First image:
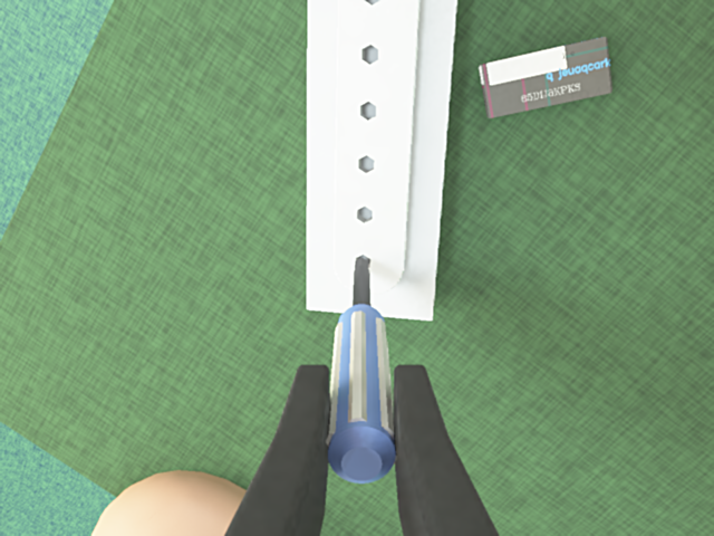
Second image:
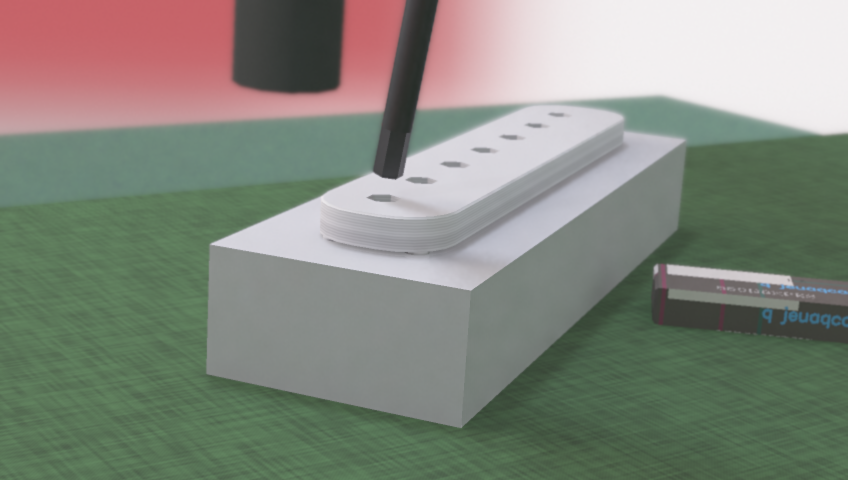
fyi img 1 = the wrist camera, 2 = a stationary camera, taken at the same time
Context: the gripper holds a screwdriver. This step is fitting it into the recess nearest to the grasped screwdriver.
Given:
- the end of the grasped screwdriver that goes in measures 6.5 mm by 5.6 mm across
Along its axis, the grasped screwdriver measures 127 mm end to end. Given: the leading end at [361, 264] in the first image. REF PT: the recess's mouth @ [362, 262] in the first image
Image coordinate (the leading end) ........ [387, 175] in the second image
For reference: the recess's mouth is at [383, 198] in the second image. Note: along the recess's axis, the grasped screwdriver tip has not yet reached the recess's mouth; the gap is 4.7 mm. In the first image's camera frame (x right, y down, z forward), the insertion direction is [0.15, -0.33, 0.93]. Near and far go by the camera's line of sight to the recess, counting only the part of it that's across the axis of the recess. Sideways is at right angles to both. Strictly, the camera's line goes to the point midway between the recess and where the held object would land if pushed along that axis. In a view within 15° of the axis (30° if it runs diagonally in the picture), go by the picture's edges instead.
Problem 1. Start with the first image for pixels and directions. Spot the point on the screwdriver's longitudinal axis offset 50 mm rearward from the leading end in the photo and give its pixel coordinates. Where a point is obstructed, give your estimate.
[361, 315]

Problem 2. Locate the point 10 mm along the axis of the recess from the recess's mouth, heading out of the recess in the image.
[359, 270]

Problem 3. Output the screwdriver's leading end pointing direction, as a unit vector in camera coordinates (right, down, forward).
[0.00, -0.34, 0.94]

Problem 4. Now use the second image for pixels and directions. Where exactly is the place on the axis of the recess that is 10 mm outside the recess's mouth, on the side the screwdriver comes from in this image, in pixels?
[386, 149]

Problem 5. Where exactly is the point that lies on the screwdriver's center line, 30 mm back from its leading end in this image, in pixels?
[416, 31]

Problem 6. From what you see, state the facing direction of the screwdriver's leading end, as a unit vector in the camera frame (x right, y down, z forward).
[-0.20, 0.93, 0.31]

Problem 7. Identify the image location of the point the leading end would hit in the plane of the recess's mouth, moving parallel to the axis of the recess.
[386, 197]

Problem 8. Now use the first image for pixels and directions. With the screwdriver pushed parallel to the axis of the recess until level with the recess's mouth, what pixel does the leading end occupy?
[363, 260]

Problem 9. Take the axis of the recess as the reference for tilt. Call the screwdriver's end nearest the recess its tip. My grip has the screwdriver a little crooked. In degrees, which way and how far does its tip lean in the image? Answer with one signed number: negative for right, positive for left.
8.0°

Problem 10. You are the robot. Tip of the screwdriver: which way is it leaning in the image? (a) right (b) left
b

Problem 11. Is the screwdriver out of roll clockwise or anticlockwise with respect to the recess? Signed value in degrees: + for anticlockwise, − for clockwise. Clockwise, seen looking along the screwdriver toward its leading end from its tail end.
1.8

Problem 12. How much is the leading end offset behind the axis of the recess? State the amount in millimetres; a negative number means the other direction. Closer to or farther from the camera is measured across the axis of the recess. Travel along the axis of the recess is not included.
-0.8
